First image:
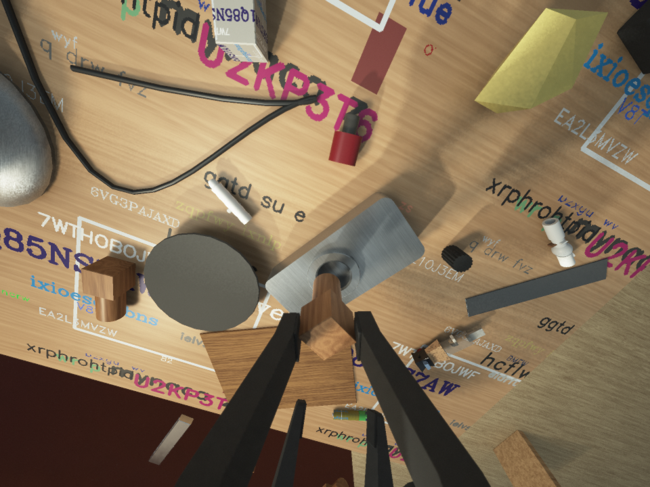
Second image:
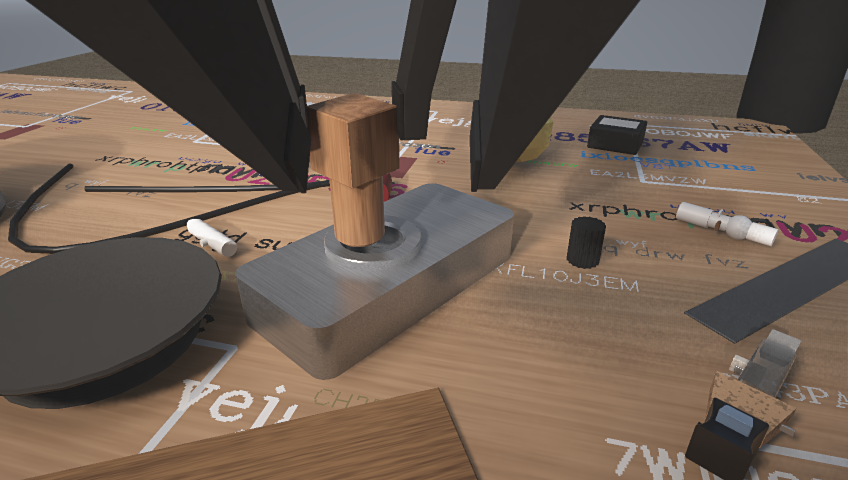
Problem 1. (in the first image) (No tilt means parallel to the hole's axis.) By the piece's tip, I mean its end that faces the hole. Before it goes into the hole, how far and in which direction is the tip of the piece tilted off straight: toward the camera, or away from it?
3° toward the camera

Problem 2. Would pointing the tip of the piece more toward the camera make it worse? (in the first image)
Yes

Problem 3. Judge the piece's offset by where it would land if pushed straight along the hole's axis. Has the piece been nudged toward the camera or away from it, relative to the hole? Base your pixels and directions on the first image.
Away from it

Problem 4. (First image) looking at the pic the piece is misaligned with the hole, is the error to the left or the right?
to the left

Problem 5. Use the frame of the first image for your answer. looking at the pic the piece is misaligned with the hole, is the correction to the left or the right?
to the right
